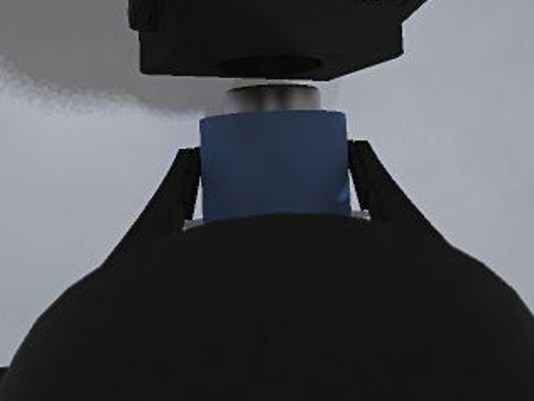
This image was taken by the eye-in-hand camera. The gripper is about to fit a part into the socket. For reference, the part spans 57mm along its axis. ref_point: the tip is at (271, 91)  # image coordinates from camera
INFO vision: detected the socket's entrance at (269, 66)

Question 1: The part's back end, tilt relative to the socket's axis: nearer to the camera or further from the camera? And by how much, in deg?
0°
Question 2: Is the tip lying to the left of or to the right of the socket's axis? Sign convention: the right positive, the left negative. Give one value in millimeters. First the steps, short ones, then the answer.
Tip at (271, 91), socket at (269, 66)
Gap along the axis ≈ 6.3 mm
Pushed straight in, it lands at (271, 70)
Its miss has a component of 1.2 px to the right
Scale that way ≈ 3.39 px/mm
Offset = 1.2 / 3.39 = 0.4 mm
=> 0.4
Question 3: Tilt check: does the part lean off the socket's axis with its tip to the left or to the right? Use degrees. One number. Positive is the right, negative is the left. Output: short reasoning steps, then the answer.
Tip at (271, 91)
30 mm back along its center line: (276, 192)
If it were straight, that would be at (276, 192)
The difference has a component of 0.0 px to the left
At about 3.4 px/mm, that's 0.0 / 3.4 = 0.0 mm
Its back end leans asin(0.0 / 30) = 0° that way
=> 0
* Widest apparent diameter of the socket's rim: 108 px
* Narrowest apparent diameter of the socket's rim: 21 px
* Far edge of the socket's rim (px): (270, 76)
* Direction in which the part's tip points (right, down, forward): [-0.05, -0.99, 0.09]
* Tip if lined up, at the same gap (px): (270, 88)
